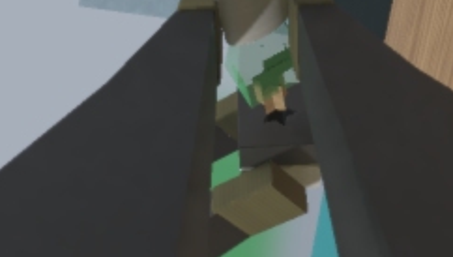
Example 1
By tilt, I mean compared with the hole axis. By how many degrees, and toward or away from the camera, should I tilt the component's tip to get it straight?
7 degrees, toward the camera.

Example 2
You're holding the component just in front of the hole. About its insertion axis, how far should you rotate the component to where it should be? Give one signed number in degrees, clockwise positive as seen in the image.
+26°

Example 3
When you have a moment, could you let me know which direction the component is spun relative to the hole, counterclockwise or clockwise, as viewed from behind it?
Counterclockwise

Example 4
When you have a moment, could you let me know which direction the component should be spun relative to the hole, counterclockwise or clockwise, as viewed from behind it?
Clockwise

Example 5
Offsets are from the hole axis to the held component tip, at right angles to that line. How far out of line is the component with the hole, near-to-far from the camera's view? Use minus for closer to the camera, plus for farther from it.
-2.1 mm

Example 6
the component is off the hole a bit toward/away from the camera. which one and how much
toward, 2.1 mm

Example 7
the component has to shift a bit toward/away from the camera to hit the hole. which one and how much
away, 2.1 mm

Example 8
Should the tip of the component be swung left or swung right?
It should be swung left.

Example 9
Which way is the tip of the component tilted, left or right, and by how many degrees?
Right, 6 degrees

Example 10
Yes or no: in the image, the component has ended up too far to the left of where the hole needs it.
Yes
